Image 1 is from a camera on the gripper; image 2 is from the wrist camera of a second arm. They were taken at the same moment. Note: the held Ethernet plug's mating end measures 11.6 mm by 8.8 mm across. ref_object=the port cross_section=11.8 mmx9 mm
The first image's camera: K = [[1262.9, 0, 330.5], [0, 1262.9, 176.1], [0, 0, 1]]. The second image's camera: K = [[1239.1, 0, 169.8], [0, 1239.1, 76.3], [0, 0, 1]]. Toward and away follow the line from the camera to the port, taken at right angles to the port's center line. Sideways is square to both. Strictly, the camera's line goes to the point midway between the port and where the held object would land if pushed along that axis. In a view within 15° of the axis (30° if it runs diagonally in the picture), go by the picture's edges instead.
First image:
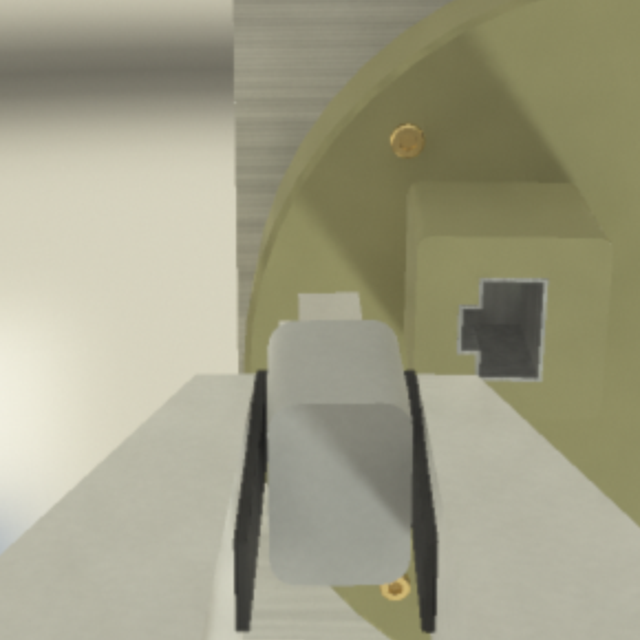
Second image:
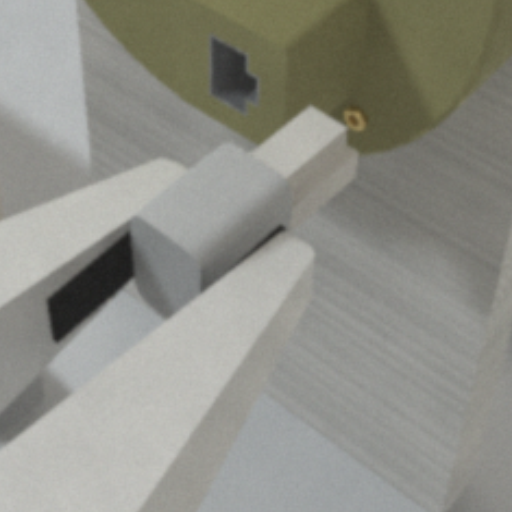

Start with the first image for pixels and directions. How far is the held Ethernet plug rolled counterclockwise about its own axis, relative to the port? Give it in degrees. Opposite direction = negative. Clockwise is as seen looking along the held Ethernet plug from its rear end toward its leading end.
0
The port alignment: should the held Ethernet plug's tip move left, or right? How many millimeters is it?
20.4 mm right
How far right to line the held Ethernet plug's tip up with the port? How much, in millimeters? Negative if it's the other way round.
20.4
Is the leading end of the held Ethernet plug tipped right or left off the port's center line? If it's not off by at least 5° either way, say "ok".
ok
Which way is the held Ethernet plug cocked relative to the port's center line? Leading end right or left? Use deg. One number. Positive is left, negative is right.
2
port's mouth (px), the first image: [511, 330]
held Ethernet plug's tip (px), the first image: [328, 340]
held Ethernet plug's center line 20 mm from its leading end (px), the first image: [334, 425]
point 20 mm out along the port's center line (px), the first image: [537, 414]
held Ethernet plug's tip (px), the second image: [327, 144]
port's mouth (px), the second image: [228, 75]
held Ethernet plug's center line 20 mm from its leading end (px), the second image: [233, 222]
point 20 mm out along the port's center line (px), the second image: [139, 145]
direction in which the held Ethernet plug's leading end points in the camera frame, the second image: [0.70, -0.50, 0.51]
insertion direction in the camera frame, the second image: [0.67, -0.51, 0.54]
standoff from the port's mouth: 2.5 mm
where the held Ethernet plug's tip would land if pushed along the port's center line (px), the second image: [338, 135]
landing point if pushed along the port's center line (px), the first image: [328, 331]
